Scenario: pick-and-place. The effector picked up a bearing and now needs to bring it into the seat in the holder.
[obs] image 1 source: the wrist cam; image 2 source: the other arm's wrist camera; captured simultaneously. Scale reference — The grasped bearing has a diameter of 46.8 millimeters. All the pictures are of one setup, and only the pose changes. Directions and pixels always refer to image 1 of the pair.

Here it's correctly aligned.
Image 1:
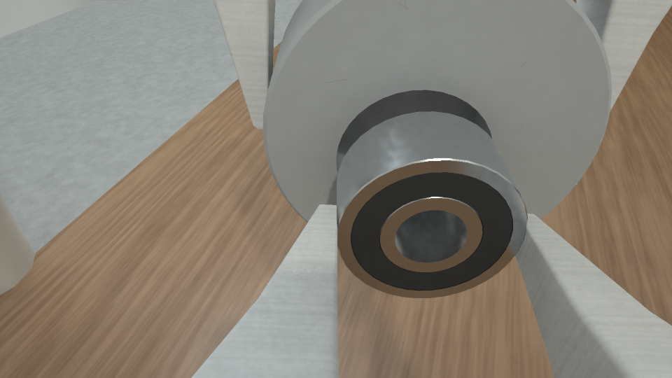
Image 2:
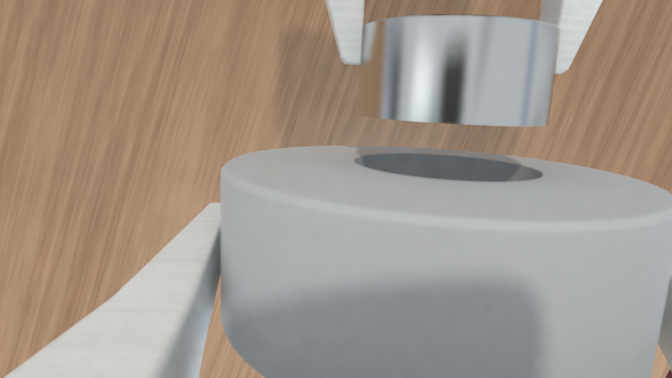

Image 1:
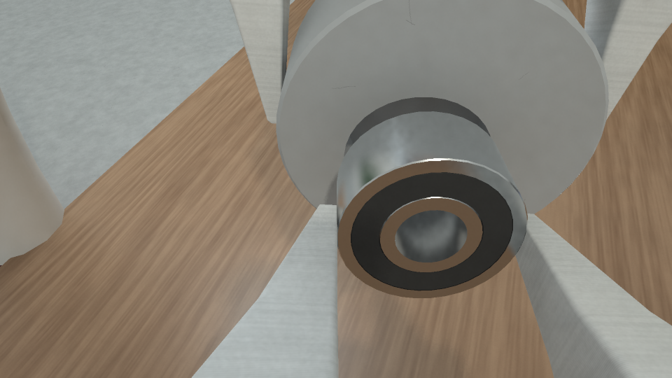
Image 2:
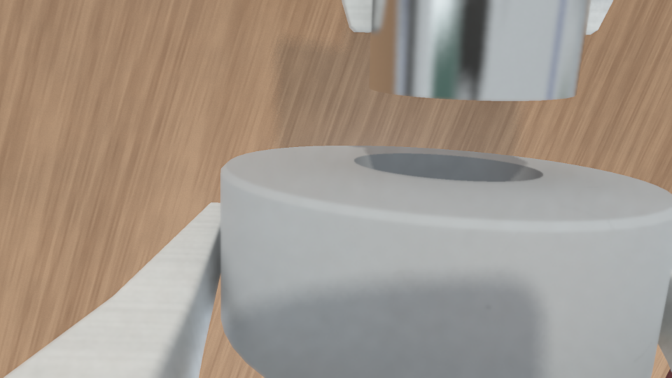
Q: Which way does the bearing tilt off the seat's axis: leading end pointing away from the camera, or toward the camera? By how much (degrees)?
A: Away, 5°
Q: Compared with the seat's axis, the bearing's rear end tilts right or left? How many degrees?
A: Right, 4°
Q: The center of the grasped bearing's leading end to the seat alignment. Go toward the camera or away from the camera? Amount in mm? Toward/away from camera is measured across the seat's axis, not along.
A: Away, 7 mm
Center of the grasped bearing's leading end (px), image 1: (419, 184)

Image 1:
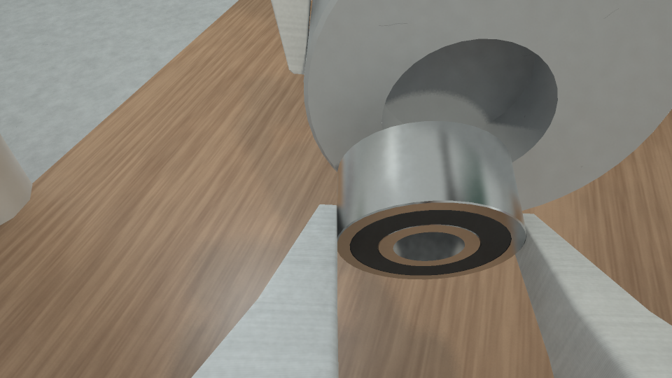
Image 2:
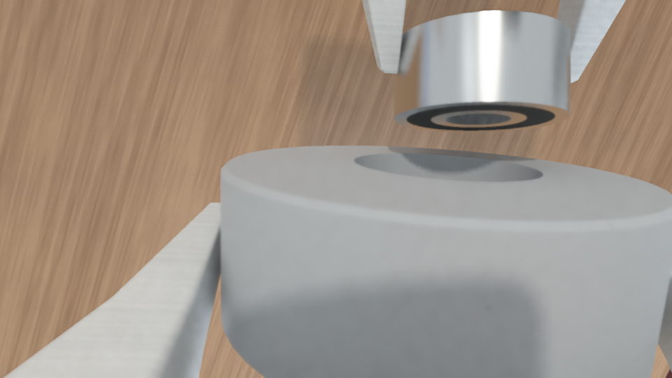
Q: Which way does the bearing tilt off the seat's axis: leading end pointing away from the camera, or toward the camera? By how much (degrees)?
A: Toward, 12°
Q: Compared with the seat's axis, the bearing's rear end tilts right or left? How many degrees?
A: Left, 5°
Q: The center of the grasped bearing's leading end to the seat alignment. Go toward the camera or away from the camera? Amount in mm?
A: Toward, 6 mm
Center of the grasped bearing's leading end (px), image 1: (422, 175)

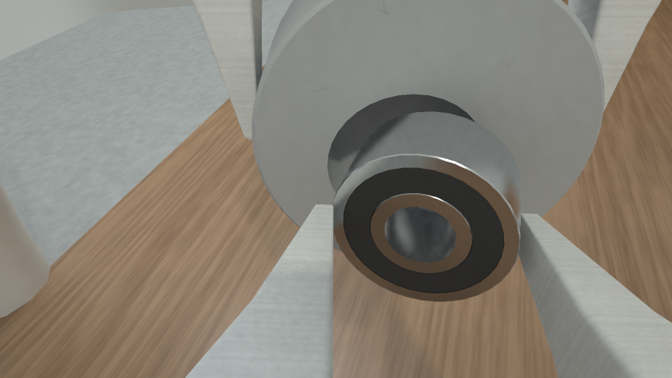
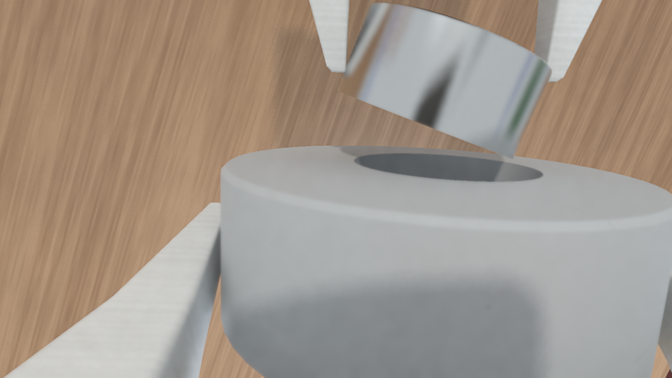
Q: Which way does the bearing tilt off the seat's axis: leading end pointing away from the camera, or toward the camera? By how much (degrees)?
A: Away, 7°
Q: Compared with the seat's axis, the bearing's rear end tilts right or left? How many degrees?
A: Left, 17°
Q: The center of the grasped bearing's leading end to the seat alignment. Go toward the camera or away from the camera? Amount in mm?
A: Toward, 2 mm
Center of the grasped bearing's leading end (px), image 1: (433, 186)

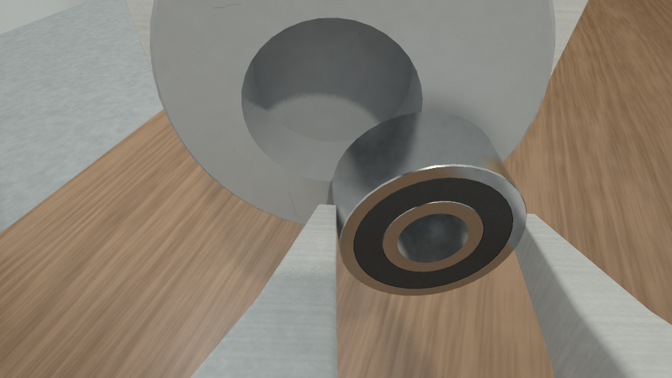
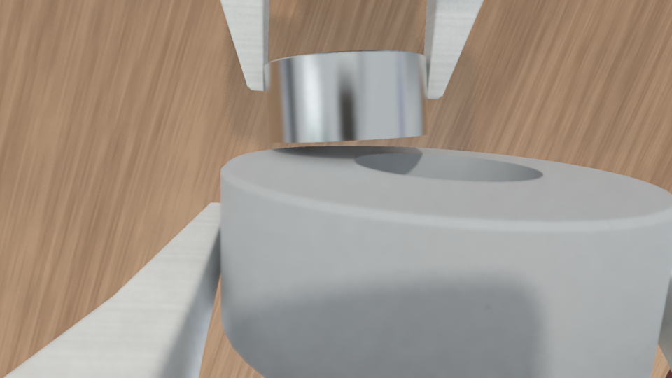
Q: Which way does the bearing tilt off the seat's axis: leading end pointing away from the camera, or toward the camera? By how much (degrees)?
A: Toward, 4°
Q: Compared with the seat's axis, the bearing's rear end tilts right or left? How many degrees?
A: Right, 5°
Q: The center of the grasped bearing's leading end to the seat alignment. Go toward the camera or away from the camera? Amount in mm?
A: Toward, 24 mm
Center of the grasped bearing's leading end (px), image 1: (414, 182)

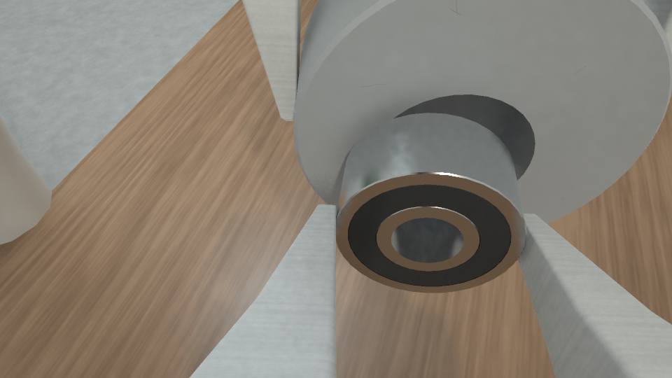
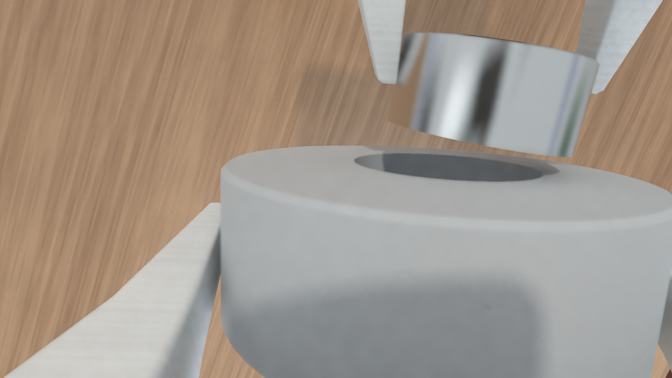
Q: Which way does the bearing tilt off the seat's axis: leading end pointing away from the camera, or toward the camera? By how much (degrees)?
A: Away, 5°
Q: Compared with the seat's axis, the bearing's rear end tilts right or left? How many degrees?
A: Left, 6°
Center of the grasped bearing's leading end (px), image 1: (426, 181)
